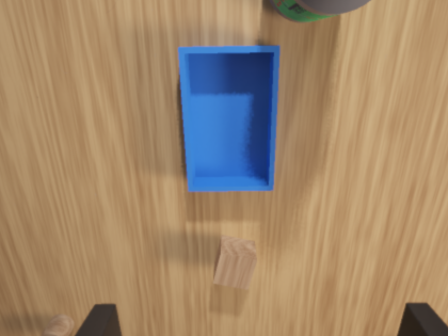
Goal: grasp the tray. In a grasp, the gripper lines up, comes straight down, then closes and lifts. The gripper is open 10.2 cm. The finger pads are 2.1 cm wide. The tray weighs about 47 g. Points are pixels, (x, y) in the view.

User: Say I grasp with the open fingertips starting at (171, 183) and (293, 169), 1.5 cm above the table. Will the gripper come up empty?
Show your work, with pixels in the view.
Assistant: Way in: clear.
The fingers overlap it by 1.0 cm from their tips.
Width at the pads: 7.0 cm
Once gripped, the pads press on it head-on.
Weight: about 47 g
Center of mass: (230, 120), 4.9 cm horizontally from the middle of where it's gripped
The pads can hold that.
Answer: No.
